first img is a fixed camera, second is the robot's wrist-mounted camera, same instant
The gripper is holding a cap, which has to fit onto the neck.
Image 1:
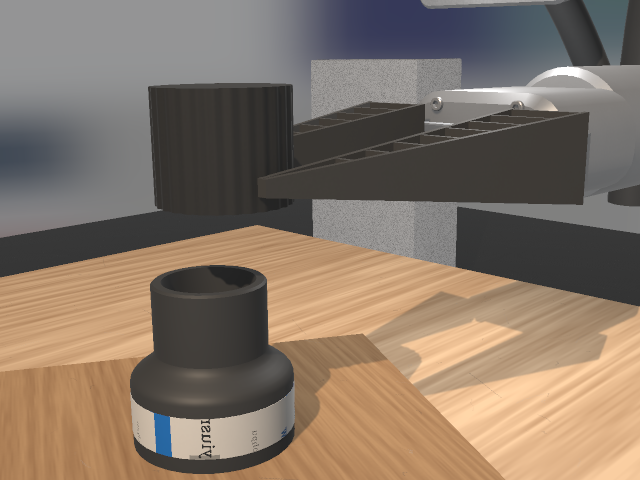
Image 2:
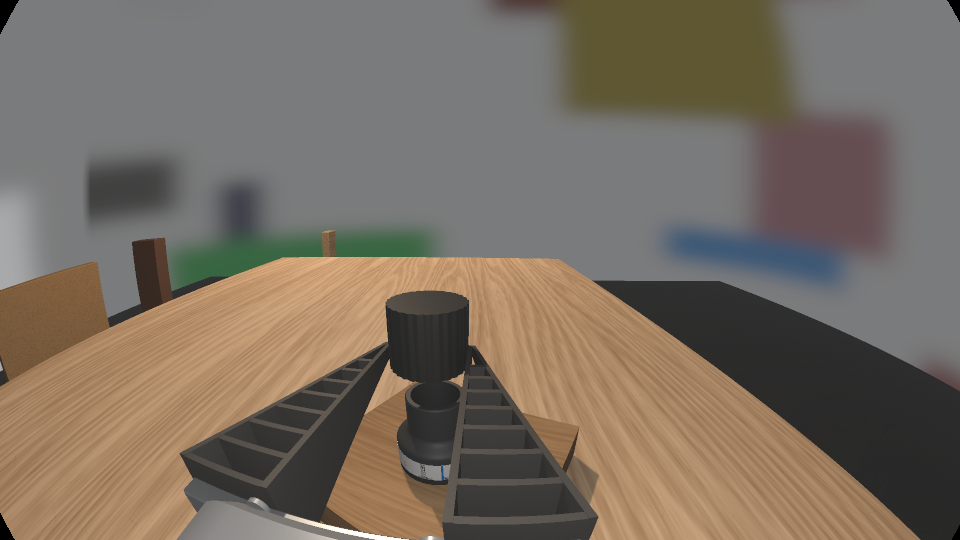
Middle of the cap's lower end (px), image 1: (225, 202)
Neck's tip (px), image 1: (208, 279)
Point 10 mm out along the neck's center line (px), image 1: (207, 242)
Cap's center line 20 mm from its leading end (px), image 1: (222, 125)
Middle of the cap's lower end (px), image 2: (429, 363)
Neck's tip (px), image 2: (435, 393)
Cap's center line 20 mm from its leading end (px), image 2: (427, 323)
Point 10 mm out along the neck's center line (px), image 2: (434, 376)
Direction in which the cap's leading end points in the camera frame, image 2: [-0.02, 0.98, 0.21]
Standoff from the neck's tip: 20 mm
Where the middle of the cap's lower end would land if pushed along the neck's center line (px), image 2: (431, 399)
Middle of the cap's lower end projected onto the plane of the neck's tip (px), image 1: (228, 276)
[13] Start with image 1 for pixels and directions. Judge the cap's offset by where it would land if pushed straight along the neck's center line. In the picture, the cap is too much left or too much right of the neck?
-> Too much right
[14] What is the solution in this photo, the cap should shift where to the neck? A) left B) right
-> A
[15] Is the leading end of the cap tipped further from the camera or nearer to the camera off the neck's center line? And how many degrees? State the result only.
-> 0°
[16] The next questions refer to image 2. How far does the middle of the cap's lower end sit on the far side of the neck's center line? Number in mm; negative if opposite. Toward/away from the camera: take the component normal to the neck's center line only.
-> -5
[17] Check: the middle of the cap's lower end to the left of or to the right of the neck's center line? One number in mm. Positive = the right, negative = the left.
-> -2
